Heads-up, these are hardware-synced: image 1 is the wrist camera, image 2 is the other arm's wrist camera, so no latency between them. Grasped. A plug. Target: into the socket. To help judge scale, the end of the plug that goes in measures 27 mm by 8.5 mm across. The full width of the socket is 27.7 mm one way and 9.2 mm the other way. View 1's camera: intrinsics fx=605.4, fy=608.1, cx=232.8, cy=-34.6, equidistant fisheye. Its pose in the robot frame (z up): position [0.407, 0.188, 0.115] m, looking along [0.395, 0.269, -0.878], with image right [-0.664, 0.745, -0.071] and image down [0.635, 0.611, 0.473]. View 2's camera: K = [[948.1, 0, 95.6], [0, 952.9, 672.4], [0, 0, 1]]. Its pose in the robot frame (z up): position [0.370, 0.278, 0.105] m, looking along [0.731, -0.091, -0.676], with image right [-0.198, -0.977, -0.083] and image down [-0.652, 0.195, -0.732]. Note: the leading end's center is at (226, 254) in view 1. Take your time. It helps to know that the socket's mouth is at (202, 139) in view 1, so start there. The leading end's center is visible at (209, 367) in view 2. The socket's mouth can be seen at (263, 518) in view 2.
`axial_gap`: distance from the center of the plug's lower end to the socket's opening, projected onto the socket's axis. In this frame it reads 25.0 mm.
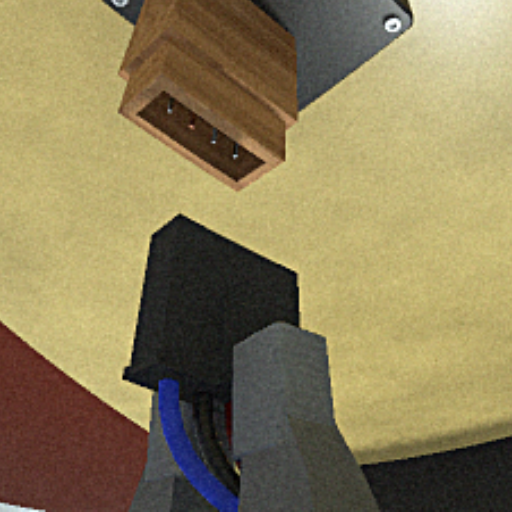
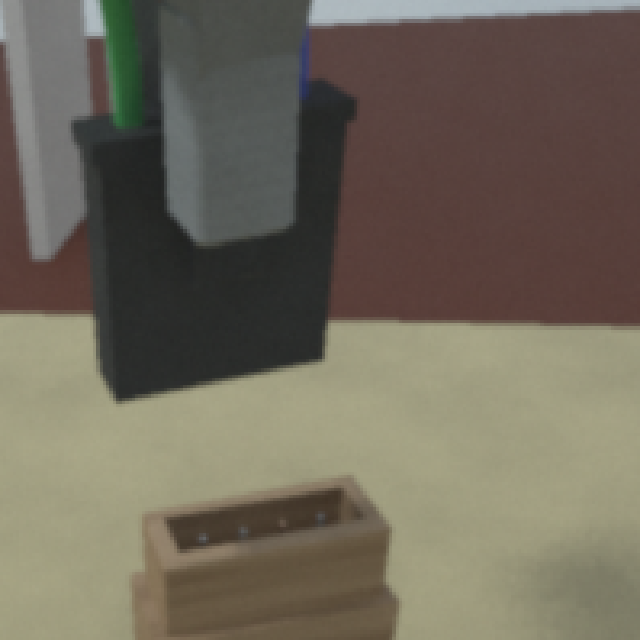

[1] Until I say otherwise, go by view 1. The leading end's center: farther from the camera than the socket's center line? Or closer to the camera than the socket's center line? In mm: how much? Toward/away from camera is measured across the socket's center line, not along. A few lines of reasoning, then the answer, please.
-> View 1: leading end at (226, 254), socket at (202, 139)
View 2: leading end at (209, 367), socket at (263, 518)
Let g be the gap along the axis, d the offset away from view 1's camera, and s the offset to the right in view 1
s ≈ 7.4 mm
In view 1 it looks 20.3 mm out along the axis: 0.71 g + 0.7 d - 0.03 s = 20.3
In view 2 it looks -7.4 mm across the axis (right is positive): -0.83 d - 0.56 s = -7.4
Solving: g = 25.0 mm, d = 3.9 mm
=> farther, 3.9 mm

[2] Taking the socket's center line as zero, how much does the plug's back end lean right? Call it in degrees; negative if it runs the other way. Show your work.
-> Leading end at (226, 254)
20 mm back along its center line: (221, 350)
If it were straight, that would be at (216, 352)
The difference has a component of 4.1 px right
At about 6.3 px/mm, that's 4.1 / 6.3 = 0.7 mm
Its back end leans asin(0.7 / 20) = 2° that way, so its leading end points left
=> 2

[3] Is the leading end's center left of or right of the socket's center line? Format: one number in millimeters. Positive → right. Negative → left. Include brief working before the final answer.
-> Leading end at (226, 254), socket at (202, 139)
Gap along the axis ≈ 25.0 mm
Pushed straight in, it lands at (236, 157)
Its miss has a component of 35.7 px right
Scale that way ≈ 4.83 px/mm
Offset = 35.7 / 4.83 = 7.4 mm
=> 7.4

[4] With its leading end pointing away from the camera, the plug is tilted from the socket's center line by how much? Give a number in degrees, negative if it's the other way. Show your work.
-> If it were straight, the plug would be seen about 56° from end-on
It's seen about 54° from end-on
Its back end leans 56 - 54 = 2° closer to the camera, so its leading end points farther from the camera
=> 2
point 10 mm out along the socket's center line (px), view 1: (196, 175)
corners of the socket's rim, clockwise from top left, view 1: (135, 114), (163, 90), (266, 162), (236, 182)
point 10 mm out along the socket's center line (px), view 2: (265, 457)
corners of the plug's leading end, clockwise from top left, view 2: (98, 373), (296, 333), (323, 362), (115, 405)
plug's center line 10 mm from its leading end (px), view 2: (210, 289)
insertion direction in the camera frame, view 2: [0.08, 0.73, 0.68]
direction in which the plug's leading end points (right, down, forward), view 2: [0.08, 0.70, 0.71]
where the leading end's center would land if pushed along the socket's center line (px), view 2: (210, 533)
